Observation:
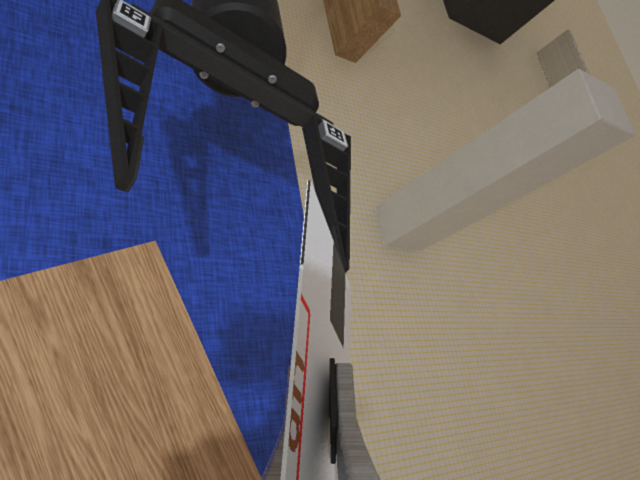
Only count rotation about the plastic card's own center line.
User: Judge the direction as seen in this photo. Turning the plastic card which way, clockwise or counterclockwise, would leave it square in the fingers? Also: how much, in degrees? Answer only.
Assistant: clockwise, 14 degrees
